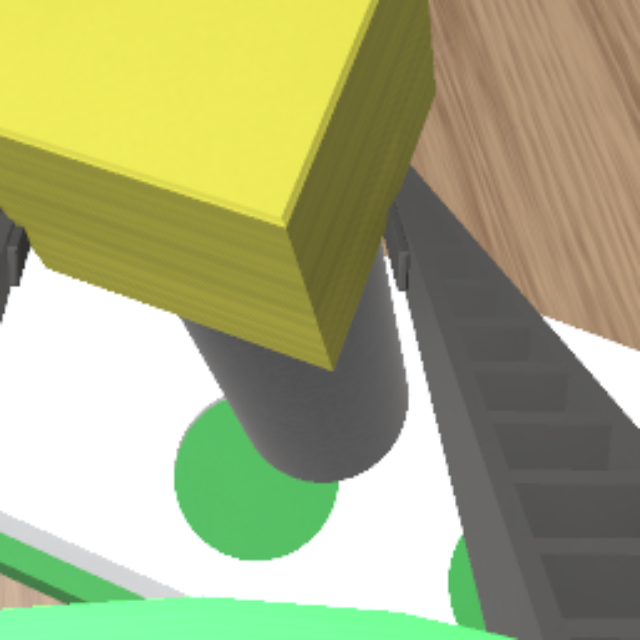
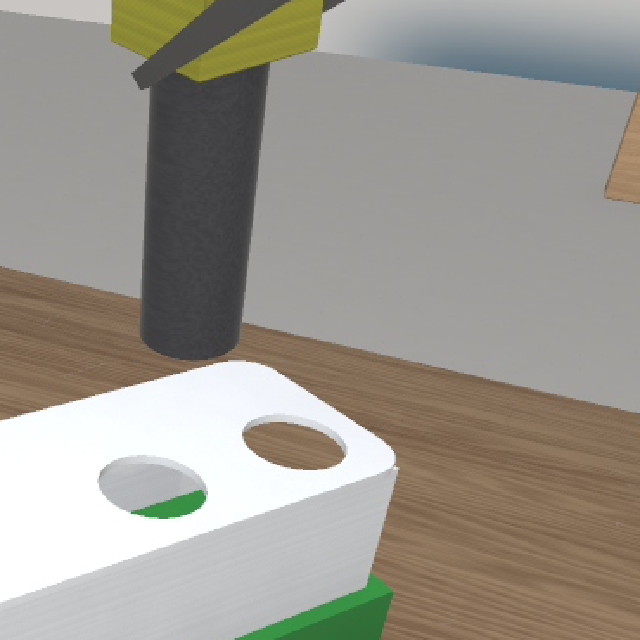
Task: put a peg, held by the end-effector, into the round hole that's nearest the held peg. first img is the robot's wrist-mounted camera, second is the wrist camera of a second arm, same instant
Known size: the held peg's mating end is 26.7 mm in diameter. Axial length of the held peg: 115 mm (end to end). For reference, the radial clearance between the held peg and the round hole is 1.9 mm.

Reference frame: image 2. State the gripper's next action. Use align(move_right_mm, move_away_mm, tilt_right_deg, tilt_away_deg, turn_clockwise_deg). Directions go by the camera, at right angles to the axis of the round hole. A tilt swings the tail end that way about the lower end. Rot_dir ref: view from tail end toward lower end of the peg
align(-3.9, -10.4, 3, 7, 0)
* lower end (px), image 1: [323, 394]
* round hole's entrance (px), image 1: [256, 472]
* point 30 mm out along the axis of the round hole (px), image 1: [253, 427]
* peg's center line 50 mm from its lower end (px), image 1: [280, 277]
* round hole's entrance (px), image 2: [152, 485]
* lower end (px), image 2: [189, 331]
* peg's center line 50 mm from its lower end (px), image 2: [202, 161]
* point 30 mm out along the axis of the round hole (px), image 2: [165, 394]
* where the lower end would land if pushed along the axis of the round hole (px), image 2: [168, 467]
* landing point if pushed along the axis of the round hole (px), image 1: [316, 465]
